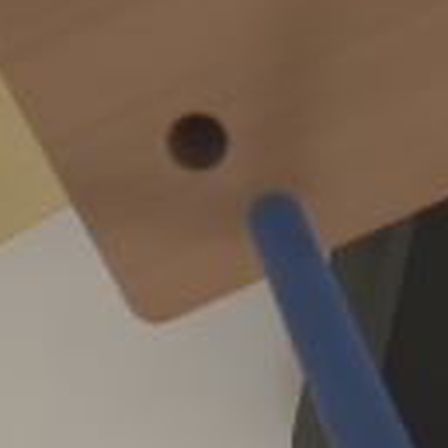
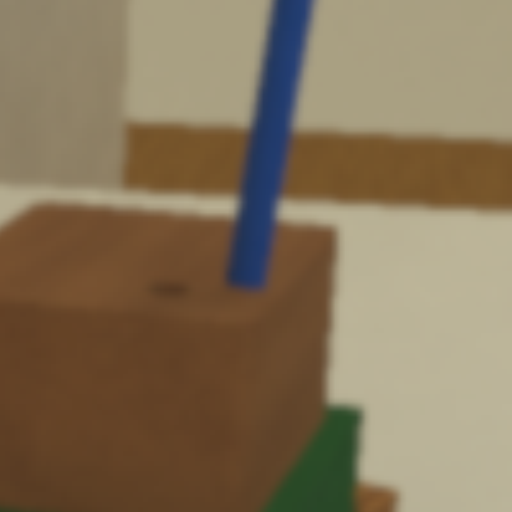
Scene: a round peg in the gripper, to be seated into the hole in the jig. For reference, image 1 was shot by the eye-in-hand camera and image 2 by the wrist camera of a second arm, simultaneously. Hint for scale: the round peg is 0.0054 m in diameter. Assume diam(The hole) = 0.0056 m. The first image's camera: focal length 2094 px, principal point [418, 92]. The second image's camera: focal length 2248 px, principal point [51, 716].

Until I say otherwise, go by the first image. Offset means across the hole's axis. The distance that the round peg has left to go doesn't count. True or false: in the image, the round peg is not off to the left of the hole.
True

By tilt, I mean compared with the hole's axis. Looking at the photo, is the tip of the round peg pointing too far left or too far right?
It's pointing too far left.

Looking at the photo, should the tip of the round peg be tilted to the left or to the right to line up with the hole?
To the right.

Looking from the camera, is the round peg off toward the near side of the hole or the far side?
Far side

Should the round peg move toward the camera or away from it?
toward

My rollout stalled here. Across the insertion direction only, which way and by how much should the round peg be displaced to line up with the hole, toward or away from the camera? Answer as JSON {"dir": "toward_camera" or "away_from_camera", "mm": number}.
{"dir": "toward_camera", "mm": 6.4}
